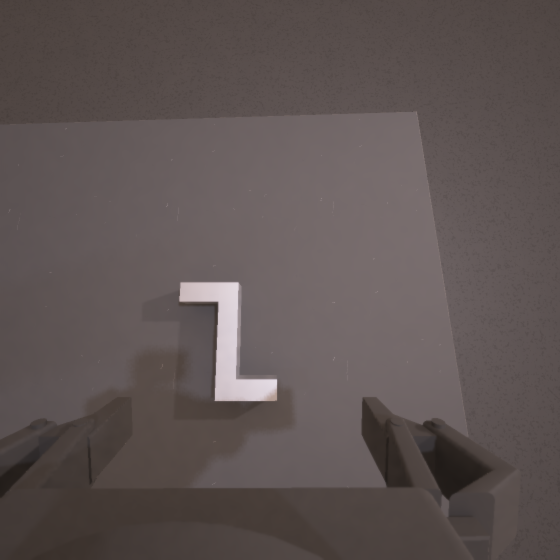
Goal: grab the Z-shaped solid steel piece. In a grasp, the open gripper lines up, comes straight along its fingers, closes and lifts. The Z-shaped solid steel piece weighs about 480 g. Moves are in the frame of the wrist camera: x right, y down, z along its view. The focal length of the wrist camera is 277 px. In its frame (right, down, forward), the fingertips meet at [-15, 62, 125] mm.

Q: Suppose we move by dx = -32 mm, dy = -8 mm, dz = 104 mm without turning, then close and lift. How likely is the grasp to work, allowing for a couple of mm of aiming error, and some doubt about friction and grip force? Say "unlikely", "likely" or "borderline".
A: borderline

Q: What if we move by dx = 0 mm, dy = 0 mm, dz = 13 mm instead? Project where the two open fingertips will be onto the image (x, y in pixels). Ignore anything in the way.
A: [145, 403] and [354, 403]

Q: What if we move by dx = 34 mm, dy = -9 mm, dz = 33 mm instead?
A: [222, 372] and [404, 373]

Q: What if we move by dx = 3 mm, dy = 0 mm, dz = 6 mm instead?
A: [144, 410] and [364, 410]

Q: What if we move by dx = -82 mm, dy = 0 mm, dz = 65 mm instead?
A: [64, 369] and [215, 369]
